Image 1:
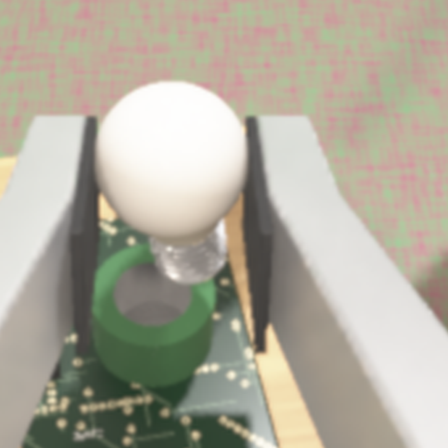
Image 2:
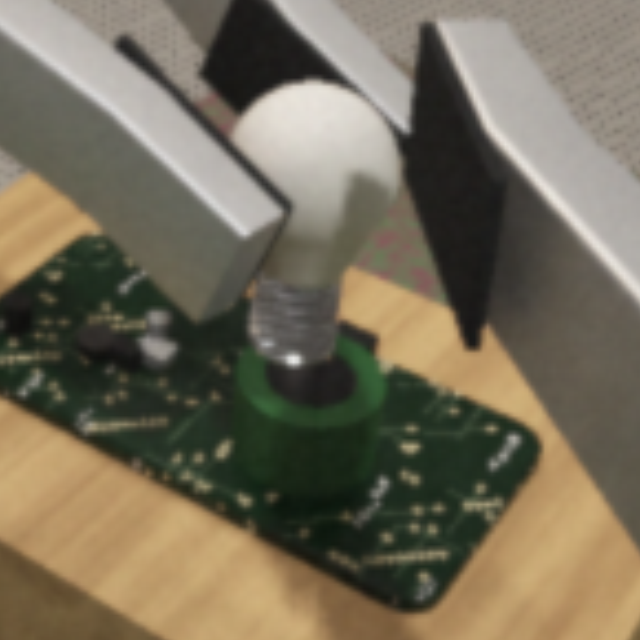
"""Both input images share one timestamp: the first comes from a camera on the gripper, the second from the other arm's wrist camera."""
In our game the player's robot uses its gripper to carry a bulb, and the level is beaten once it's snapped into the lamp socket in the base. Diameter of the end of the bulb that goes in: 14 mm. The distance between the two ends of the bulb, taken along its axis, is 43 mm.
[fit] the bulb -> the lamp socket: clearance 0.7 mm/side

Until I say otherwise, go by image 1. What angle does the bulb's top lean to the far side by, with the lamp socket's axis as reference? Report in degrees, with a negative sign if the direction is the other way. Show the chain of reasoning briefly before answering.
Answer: Bottom at (191, 254)
30 mm back along its center line: (171, 160)
If it were straight, that would be at (193, 147)
The difference has a component of 11.5 px to the near side
At about 4.41 px/mm, that's 11.5 / 4.41 = 2.6 mm
Its top leans asin(2.6 / 30) = 5° that way, so its bottom points to the far side
Answer: -5
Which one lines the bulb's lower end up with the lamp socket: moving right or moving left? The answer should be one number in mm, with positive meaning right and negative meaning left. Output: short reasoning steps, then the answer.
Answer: Bottom at (191, 254), lamp socket at (152, 293)
Gap along the axis ≈ 11.6 mm
Pushed straight in, it lands at (190, 290)
Its miss has a component of 37.6 px right
Scale that way ≈ 5.08 px/mm
Offset = 37.6 / 5.08 = 7.4 mm
Answer: -7.4
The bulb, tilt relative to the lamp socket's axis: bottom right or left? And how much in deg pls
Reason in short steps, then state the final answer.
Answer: Bottom at (191, 254)
30 mm back along its center line: (171, 160)
If it were straight, that would be at (193, 147)
The difference has a component of 22.2 px left
At about 5.94 px/mm, that's 22.2 / 5.94 = 3.7 mm
Its top leans asin(3.7 / 30) = 7° that way, so its bottom points right
Answer: 7 degrees right
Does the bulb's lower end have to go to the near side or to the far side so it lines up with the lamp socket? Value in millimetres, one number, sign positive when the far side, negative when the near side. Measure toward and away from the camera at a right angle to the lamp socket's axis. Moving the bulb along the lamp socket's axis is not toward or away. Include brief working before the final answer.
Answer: Image 1: bottom at (191, 254), lamp socket at (152, 293)
Image 2: bottom at (290, 343), lamp socket at (310, 376)
Let g be the gap along the axis, d the offset away from image 1's camera, and s the offset to the right in image 1
s ≈ 7.4 mm
In image 1 it looks 7.1 mm out along the axis: 0.58 g + 0.82 d - 0.02 s = 7.1
In image 2 it looks 4.7 mm out along the axis: 0.76 g - 0.38 d - 0.52 s = 4.7
Solving: g = 11.6 mm, d = 0.7 mm
Answer: -0.7
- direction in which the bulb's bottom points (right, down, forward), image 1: [0.12, 0.57, 0.82]
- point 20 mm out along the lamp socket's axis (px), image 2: (322, 279)
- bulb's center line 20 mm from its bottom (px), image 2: (304, 229)
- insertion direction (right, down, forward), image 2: [-0.01, 0.84, 0.54]
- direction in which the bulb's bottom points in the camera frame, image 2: [-0.05, 0.91, 0.40]
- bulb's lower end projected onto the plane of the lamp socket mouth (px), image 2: (284, 398)
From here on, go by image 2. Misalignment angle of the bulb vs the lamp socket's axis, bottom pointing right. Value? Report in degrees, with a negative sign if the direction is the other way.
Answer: 0
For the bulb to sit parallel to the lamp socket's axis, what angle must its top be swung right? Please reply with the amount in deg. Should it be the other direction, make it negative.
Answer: 0
